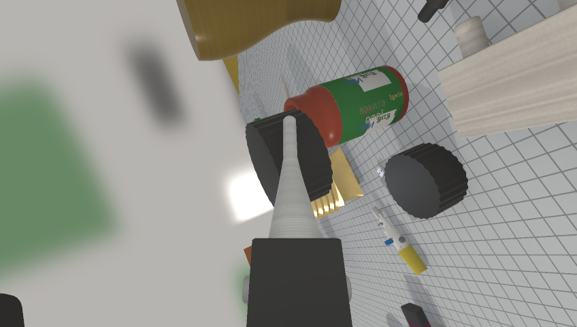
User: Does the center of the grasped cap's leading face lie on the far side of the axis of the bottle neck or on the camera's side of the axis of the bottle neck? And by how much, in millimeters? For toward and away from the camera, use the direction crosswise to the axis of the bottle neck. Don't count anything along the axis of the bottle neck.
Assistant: 35 mm to the camera's side
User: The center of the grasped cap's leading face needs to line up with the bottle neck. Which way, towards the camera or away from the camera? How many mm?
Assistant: 35 mm away
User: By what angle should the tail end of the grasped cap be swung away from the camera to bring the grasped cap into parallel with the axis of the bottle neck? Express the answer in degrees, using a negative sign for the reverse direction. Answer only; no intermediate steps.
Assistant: +1.7
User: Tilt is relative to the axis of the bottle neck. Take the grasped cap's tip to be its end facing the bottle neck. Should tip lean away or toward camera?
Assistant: toward
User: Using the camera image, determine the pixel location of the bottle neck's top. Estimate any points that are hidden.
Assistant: (295, 126)
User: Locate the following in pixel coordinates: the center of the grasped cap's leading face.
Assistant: (306, 153)
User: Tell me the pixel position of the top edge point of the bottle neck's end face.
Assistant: (286, 100)
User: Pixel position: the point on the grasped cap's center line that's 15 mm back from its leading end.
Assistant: (275, 165)
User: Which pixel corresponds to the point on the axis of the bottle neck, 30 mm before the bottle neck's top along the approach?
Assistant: (246, 143)
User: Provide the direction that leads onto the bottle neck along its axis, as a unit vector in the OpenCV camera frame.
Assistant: [0.90, -0.34, 0.28]
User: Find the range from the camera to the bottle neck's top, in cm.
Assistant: 14.6 cm
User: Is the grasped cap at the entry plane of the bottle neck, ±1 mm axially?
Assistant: No
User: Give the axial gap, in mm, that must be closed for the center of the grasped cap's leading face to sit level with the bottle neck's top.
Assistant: 12 mm
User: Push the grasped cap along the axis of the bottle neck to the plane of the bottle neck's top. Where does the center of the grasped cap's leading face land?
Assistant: (330, 143)
